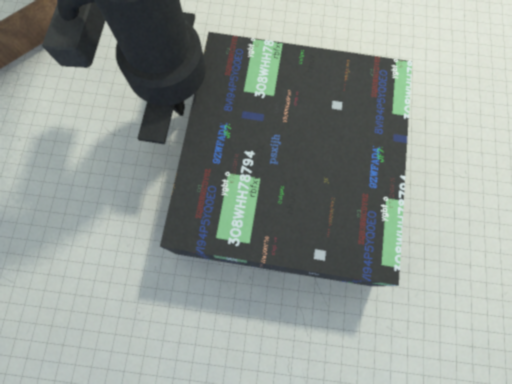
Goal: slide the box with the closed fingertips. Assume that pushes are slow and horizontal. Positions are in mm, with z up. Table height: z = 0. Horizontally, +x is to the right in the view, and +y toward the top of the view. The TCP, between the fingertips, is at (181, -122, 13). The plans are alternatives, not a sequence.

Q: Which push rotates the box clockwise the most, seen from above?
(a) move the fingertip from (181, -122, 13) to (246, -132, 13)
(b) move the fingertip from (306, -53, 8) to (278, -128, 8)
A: (a)

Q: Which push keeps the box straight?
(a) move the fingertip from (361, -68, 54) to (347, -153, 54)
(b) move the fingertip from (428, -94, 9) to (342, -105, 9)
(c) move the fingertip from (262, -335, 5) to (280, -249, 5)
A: (c)

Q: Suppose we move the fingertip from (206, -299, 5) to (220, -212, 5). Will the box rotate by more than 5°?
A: Yes

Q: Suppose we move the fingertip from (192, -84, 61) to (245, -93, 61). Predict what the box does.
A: It slides, and turns clockwise by about 10° (seen from above).

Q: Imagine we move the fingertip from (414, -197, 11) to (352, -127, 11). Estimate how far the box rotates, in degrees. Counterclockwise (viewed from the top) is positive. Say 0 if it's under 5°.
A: 21

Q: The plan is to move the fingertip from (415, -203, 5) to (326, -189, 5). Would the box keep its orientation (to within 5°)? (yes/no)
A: yes
